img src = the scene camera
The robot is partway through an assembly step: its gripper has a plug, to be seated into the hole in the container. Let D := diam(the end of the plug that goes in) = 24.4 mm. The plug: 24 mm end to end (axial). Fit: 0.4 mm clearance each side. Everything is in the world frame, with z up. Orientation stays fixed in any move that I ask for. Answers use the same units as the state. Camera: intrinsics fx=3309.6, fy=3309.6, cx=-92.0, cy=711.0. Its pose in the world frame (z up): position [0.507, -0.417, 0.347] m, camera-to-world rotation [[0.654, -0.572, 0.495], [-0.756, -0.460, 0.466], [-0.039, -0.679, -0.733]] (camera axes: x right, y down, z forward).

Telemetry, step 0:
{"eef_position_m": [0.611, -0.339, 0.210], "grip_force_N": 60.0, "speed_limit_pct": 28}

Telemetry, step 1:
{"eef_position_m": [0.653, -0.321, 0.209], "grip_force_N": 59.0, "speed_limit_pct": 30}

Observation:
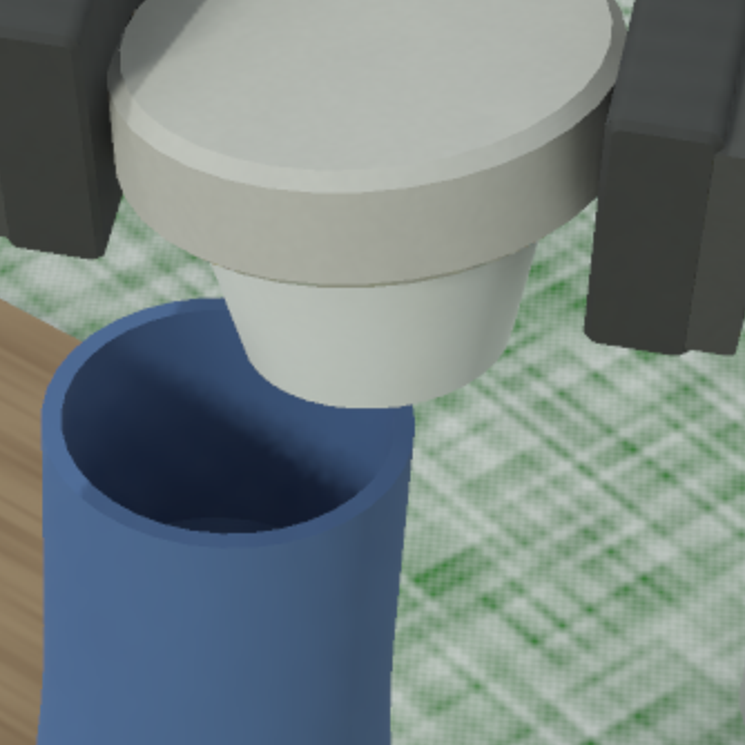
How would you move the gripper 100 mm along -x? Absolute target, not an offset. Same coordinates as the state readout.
[0.553, -0.321, 0.209]

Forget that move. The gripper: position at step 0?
[0.611, -0.339, 0.210]

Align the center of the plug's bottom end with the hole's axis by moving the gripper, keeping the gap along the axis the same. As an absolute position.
[0.653, -0.308, 0.209]
